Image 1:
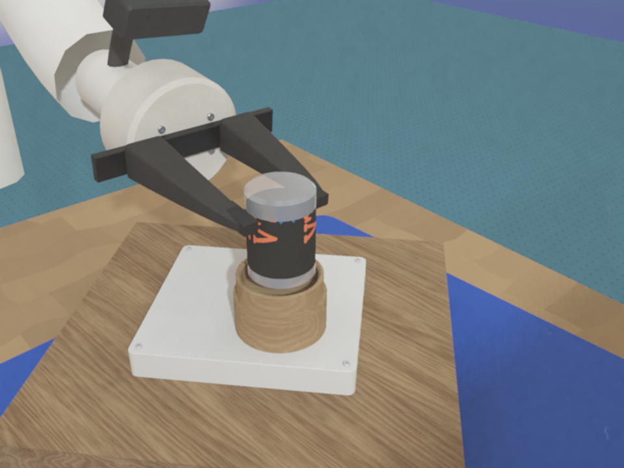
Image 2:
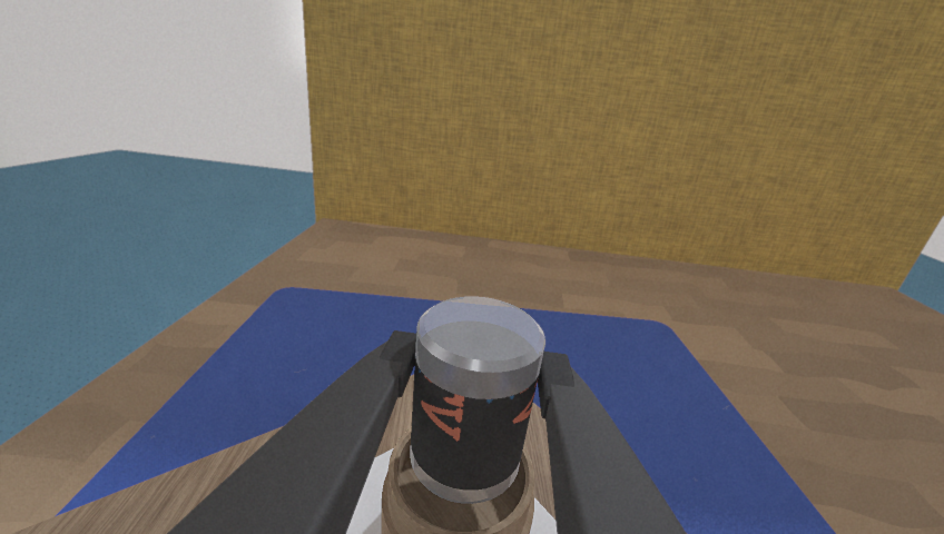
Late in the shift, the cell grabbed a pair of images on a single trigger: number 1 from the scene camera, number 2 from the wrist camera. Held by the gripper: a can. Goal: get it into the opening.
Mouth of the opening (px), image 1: (279, 272)
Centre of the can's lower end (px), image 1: (281, 272)
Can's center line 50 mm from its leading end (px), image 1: (280, 192)
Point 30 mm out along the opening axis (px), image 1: (278, 225)
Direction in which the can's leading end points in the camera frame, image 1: [-0.01, 0.86, 0.51]
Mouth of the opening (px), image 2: (462, 464)
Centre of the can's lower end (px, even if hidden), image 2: (464, 455)
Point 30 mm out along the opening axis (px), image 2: (470, 397)
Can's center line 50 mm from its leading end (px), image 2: (480, 335)
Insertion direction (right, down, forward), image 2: [-0.10, 0.91, 0.41]
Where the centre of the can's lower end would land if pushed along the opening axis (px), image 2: (464, 458)
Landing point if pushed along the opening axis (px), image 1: (281, 274)
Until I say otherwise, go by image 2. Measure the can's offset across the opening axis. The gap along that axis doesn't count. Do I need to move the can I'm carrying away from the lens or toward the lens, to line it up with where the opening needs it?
I need to move it toward the lens.
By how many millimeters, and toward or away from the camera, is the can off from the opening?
2.4 mm away from the camera.
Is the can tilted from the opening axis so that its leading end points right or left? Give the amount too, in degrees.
0°
